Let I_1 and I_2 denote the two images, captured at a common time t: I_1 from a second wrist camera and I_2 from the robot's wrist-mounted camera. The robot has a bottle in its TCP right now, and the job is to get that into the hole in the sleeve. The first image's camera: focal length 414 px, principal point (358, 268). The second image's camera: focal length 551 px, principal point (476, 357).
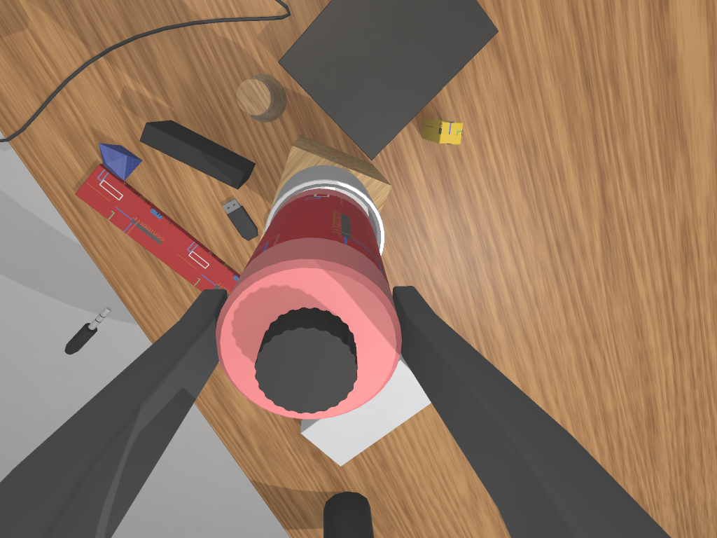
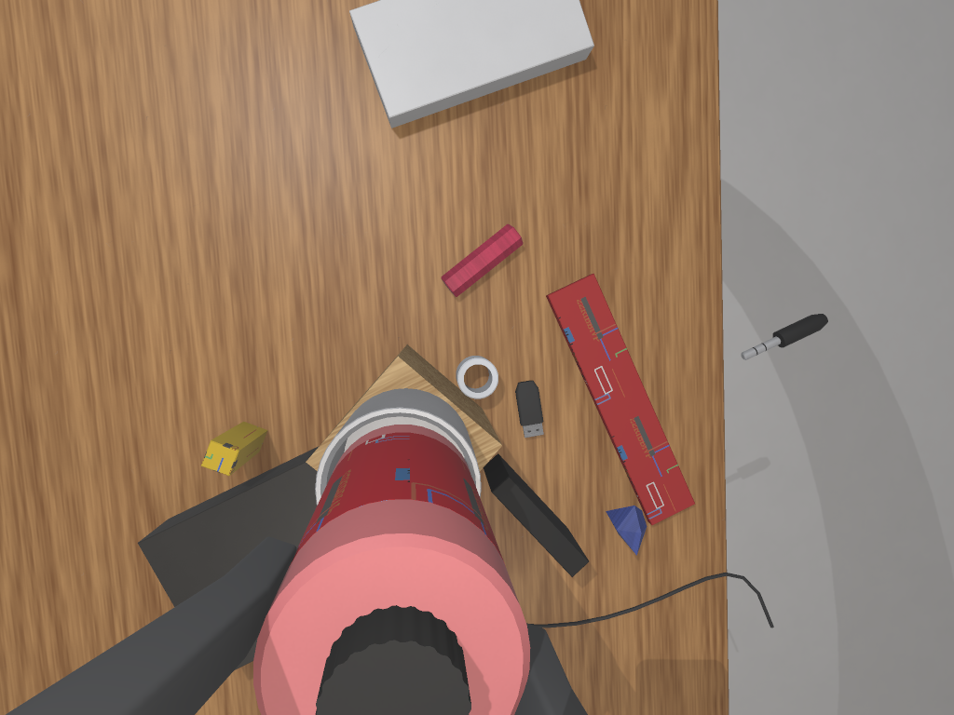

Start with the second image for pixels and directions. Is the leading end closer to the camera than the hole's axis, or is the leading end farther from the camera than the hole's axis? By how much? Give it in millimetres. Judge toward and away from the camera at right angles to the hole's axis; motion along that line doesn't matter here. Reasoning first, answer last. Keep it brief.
The second image: leading end at (402, 492), hole at (399, 489)
The first image: leading end at (322, 239), hole at (325, 240)
Let g be the gap along the axis, d the offset away from the second image's camera, and s the offset to the right in the second image
s ≈ 1.5 mm
In the second image it looks 1.3 mm out along the axis: 0.31 g + 0.95 d - 0.01 s = 1.3
In the first image it looks -0.3 mm out along the axis: 0.3 g - 0.94 d + 0.15 s = -0.3
Solving: g = 1.3 mm, d = 1.0 mm
Answer: 1.0 mm farther
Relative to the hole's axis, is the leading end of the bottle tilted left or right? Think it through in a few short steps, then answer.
Leading end at (402, 492)
50 mm back along its center line: (400, 544)
If it were straight, that would be at (394, 543)
The difference has a component of 6.2 px right
At about 3.15 px/mm, that's 6.2 / 3.15 = 2.0 mm
Its rear end leans asin(2.0 / 50) = 2° that way, so its leading end points left
Answer: Left
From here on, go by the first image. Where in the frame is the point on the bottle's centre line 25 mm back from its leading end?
(320, 254)
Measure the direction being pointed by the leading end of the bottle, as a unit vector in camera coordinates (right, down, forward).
[-0.04, -0.37, 0.93]
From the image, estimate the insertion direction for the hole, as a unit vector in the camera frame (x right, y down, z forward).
[-0.08, -0.36, 0.93]
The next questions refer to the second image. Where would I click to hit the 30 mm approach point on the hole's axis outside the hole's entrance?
(394, 515)
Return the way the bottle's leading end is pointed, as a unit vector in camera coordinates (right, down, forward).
[-0.12, -0.09, 0.99]
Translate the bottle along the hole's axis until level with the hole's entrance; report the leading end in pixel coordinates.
(402, 491)
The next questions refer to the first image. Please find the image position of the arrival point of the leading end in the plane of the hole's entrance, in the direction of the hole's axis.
(322, 239)
